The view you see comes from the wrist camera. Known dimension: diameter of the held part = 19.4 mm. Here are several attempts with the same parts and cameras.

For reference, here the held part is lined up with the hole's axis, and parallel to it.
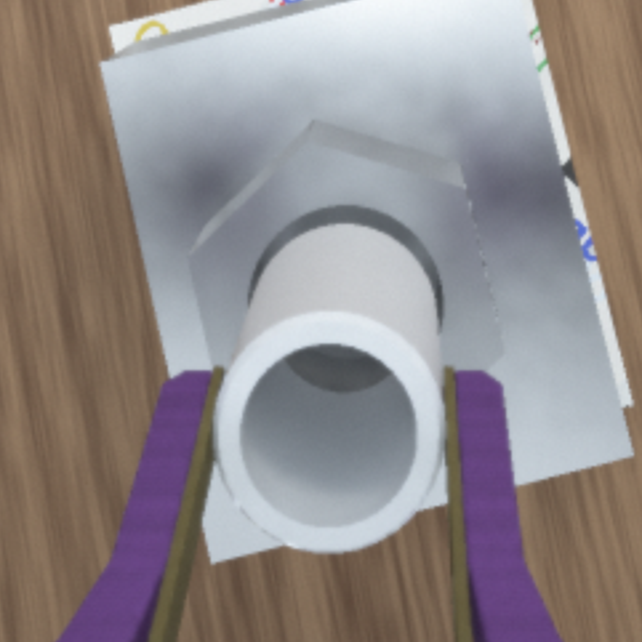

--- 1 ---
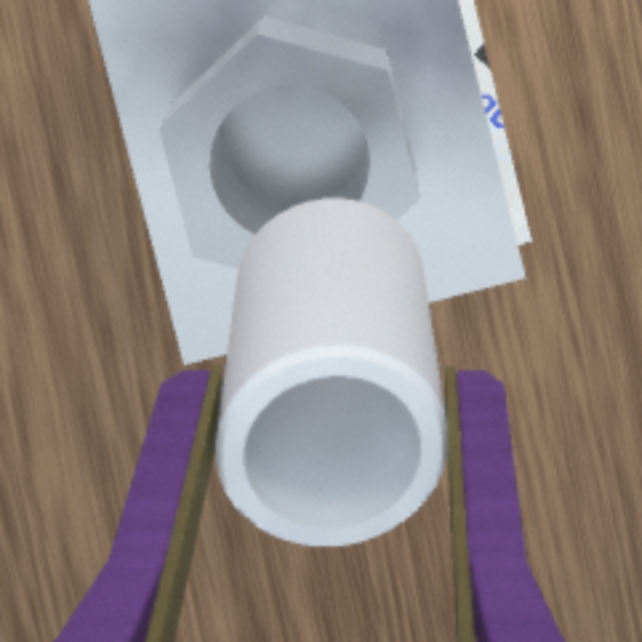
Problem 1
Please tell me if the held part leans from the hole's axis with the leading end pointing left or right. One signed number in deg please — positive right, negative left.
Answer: -4
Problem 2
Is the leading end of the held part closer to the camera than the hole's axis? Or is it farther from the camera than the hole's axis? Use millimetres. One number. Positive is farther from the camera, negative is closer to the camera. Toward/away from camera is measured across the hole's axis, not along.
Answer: 0
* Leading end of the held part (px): (331, 283)
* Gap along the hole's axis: 28 mm
